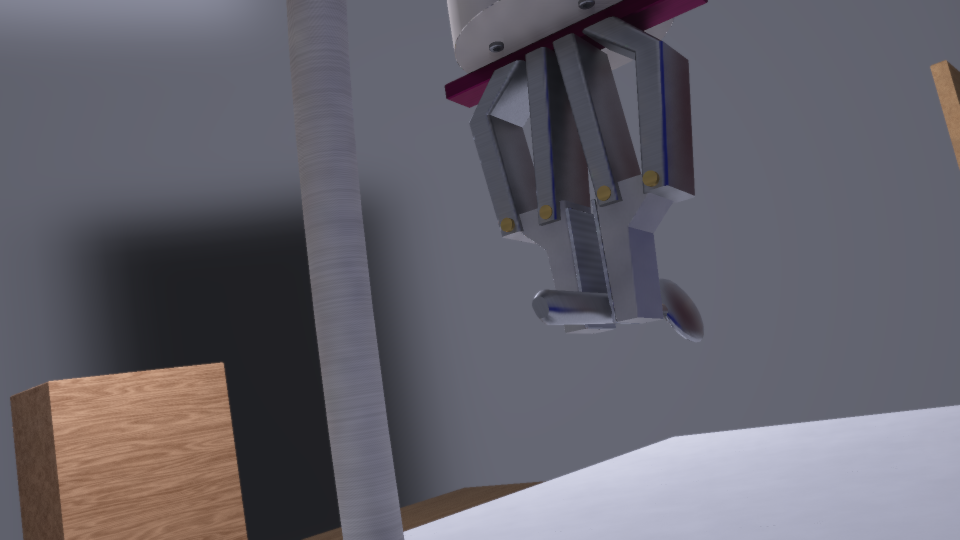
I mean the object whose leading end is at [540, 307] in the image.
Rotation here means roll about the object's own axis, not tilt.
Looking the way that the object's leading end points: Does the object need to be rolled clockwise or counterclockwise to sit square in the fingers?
counterclockwise

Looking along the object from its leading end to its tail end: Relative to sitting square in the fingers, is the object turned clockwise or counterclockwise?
counterclockwise

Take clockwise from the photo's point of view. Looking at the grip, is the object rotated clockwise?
no

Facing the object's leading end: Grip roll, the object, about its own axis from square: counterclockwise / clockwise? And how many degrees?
17.0° counterclockwise

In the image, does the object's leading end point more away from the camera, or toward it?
toward
